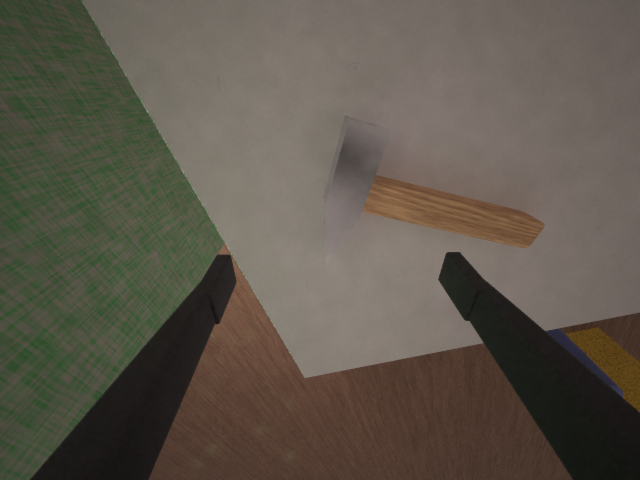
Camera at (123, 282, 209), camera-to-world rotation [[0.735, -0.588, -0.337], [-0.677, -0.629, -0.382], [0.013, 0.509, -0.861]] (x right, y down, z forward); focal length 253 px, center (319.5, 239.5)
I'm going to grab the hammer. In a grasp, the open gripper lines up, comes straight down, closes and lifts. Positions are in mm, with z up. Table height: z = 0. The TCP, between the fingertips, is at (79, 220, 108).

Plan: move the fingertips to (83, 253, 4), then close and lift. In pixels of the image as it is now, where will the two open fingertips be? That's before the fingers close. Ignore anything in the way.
(239, 162) and (369, 160)

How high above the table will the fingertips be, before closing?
4 mm

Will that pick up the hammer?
No.

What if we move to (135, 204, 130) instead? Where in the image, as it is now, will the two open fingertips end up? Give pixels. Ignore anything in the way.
(345, 248) and (622, 245)

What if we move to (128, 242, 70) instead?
(278, 148) and (473, 146)

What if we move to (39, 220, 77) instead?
(208, 274) and (366, 272)

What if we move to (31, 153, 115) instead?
(269, 378) and (430, 376)

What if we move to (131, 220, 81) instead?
(310, 182) and (508, 180)

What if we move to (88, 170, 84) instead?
(316, 283) and (476, 281)

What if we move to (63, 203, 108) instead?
(240, 303) and (430, 301)

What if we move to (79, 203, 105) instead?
(261, 284) and (454, 281)
